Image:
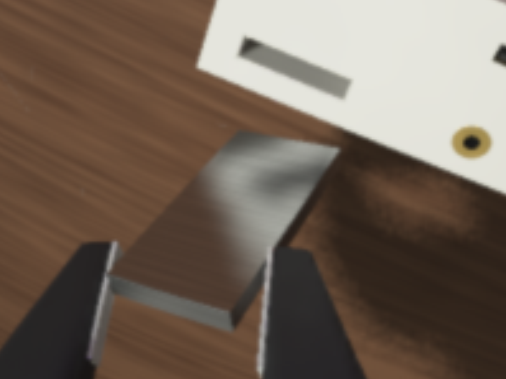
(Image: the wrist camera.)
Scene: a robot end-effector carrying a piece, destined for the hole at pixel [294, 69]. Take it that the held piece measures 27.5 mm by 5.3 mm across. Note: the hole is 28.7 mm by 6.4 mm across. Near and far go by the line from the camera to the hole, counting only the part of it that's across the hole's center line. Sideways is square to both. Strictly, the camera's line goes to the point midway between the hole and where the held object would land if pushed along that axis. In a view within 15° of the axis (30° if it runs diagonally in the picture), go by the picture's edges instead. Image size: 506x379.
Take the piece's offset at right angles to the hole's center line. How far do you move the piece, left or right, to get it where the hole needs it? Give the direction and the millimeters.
6.1 mm left

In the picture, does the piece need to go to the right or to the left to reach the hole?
It needs to go to the left.

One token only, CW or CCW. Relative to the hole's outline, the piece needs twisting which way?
CW

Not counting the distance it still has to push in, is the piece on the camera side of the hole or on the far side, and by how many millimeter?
On the far side, 17.1 mm.

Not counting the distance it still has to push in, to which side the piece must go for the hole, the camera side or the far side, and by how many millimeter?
To the camera side, 17.1 mm.

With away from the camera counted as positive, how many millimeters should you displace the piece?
-17.1 mm

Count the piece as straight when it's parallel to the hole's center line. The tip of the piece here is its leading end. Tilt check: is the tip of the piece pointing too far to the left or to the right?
right
